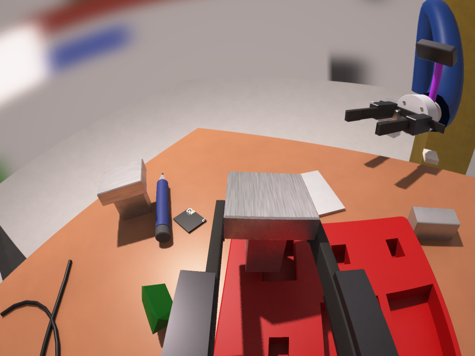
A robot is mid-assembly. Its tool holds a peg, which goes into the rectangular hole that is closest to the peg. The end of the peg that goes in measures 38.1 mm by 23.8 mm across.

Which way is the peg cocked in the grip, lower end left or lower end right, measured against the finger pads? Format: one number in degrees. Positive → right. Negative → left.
0

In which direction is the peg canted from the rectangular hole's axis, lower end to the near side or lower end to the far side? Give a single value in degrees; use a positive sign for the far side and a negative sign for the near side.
-6

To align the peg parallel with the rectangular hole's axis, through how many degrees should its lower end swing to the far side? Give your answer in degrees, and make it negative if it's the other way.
6

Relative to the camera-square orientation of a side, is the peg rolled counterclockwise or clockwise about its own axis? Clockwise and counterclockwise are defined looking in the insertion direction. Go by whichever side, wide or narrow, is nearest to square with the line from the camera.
Counterclockwise

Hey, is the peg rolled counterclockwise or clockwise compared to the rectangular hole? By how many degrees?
Counterclockwise, 5°

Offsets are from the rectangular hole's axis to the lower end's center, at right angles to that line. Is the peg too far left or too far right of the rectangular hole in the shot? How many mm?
Left, 13.2 mm

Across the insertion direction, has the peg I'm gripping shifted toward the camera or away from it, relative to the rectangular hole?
It has shifted away from the camera.

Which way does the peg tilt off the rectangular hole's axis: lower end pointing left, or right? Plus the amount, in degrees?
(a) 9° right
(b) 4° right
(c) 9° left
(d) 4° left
c

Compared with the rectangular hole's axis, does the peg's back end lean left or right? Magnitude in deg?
Right, 9°
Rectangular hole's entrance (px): (279, 258)
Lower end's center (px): (261, 252)
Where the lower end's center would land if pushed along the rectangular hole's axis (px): (261, 256)
